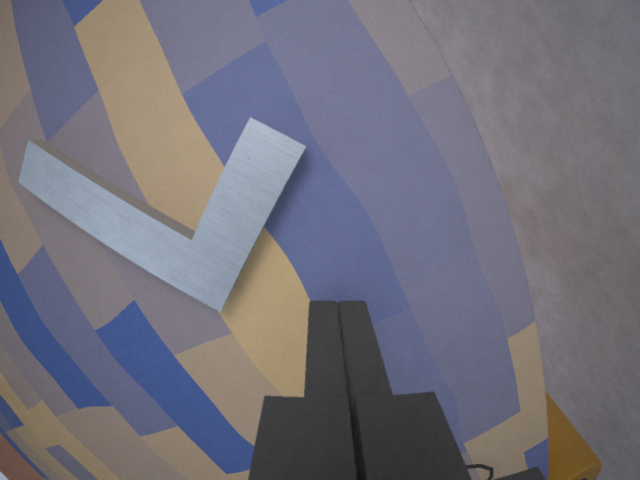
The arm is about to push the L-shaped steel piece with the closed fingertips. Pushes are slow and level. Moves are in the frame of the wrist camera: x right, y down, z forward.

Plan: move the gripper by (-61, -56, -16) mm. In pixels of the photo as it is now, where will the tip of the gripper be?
(205, 196)

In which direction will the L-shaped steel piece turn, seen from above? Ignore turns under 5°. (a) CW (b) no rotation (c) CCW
c

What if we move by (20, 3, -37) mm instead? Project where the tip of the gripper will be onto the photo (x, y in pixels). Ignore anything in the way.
(392, 340)

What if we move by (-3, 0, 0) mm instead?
(331, 313)
